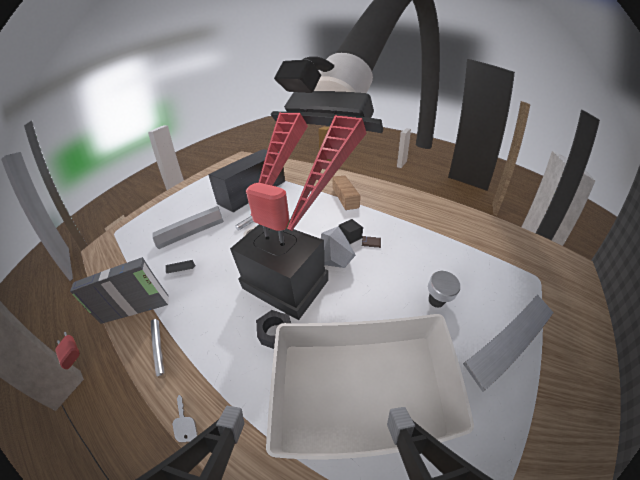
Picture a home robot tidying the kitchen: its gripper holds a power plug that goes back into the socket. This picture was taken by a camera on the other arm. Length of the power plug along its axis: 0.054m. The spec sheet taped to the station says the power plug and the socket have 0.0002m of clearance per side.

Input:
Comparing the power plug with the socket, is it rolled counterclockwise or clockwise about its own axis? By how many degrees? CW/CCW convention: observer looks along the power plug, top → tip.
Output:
0°
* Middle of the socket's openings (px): (274,241)
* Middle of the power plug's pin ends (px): (274,238)
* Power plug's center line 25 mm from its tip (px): (270,217)
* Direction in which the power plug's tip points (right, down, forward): [0.04, 0.76, 0.65]
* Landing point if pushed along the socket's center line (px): (275,240)
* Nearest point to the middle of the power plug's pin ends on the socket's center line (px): (274,238)
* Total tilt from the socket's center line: 0°
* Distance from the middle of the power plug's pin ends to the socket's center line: 0 mm
